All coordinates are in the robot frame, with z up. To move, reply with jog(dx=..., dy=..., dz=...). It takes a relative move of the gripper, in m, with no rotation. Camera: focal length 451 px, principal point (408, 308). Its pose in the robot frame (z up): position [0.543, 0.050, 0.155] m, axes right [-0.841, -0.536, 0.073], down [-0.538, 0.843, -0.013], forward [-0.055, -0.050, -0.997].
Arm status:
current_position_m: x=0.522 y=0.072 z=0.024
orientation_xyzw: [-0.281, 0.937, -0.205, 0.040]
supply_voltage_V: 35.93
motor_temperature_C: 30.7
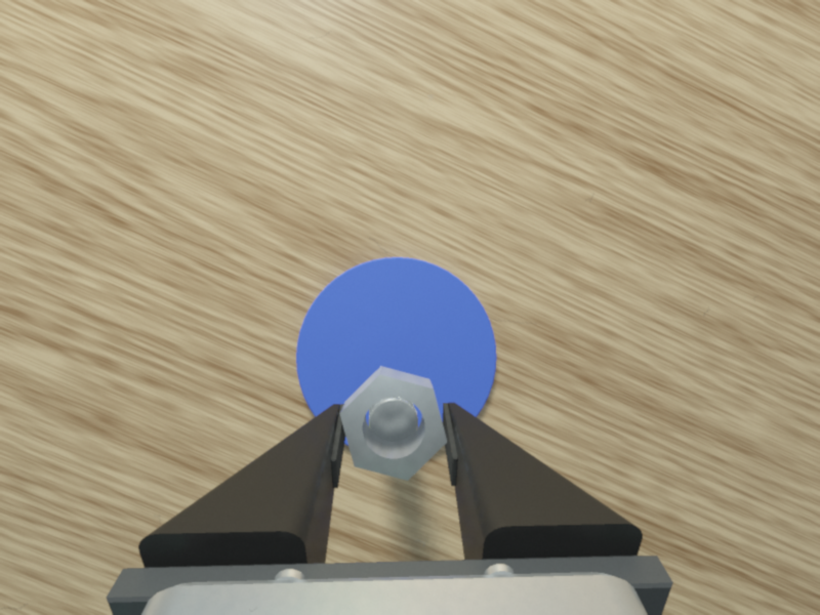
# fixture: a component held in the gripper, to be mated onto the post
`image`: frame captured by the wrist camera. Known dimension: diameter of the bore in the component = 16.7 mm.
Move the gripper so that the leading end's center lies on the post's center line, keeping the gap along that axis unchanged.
jog(dx=-0.002, dy=0.003, dz=0.000)

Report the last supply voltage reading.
35.93 V

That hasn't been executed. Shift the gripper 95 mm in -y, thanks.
jog(dx=0.000, dy=-0.095, dz=0.000)
